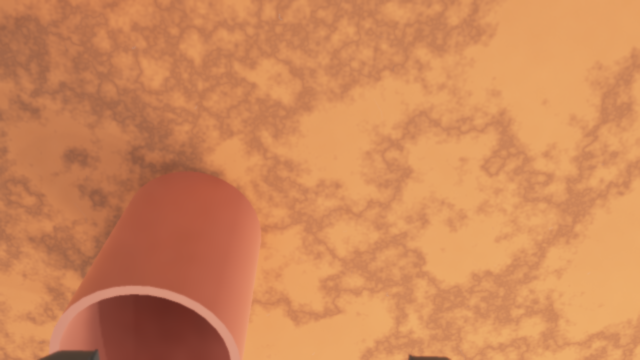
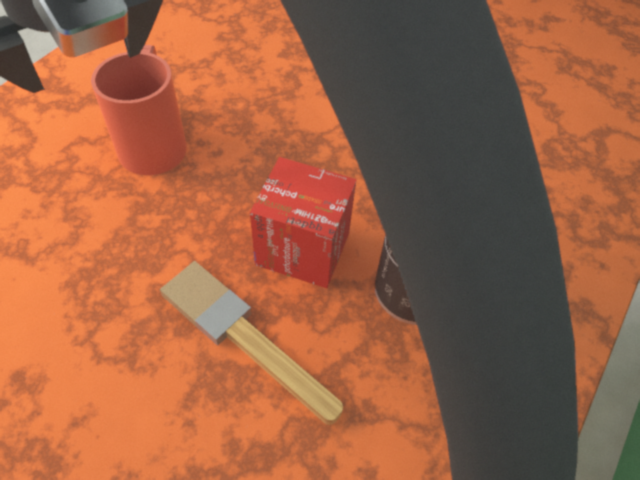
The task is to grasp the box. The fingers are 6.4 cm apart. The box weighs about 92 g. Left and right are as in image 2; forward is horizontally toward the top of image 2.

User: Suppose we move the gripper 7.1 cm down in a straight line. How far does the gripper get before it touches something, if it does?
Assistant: All the way
